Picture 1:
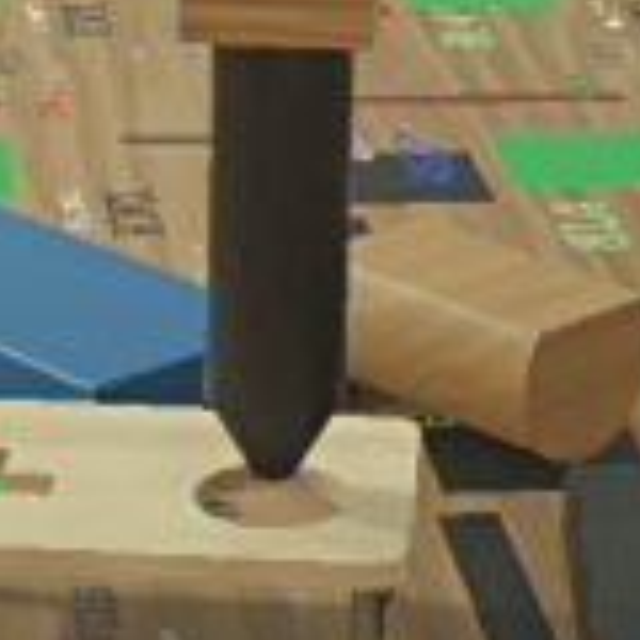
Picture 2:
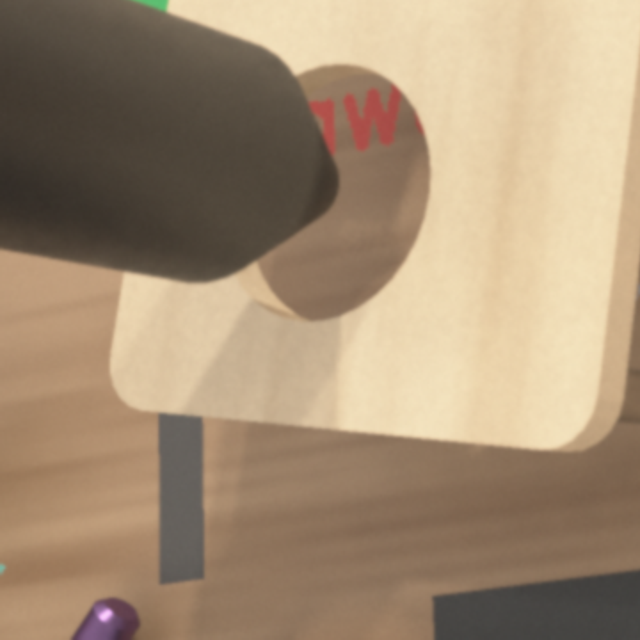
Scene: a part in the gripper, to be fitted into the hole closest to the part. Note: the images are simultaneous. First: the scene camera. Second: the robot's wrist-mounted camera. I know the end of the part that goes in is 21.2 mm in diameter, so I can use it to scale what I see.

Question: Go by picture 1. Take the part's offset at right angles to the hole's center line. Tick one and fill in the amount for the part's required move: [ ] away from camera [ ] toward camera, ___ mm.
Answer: Toward camera, 1 mm
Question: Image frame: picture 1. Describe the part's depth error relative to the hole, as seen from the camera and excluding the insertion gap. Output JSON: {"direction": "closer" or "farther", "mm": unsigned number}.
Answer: {"direction": "farther", "mm": 1}
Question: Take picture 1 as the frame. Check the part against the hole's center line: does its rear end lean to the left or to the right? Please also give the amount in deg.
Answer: 0°
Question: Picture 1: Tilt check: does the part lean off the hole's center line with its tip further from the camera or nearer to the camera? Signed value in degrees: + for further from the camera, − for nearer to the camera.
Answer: 0
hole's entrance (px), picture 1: (272, 495)
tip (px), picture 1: (273, 472)
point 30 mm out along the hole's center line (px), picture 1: (277, 311)
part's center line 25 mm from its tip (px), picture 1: (277, 319)
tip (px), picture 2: (309, 186)
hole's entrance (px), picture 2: (322, 191)
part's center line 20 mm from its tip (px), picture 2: (147, 142)
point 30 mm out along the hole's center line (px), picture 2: (69, 127)
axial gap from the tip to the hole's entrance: 0.003 m
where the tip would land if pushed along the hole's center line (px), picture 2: (332, 191)
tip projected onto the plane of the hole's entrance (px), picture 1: (273, 491)
